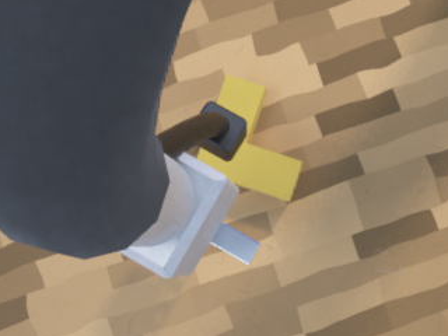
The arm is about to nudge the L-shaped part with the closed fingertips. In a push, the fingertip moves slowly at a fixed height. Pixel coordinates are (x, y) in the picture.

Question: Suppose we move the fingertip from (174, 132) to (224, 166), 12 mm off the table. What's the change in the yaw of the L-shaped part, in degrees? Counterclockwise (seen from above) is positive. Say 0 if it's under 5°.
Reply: 26
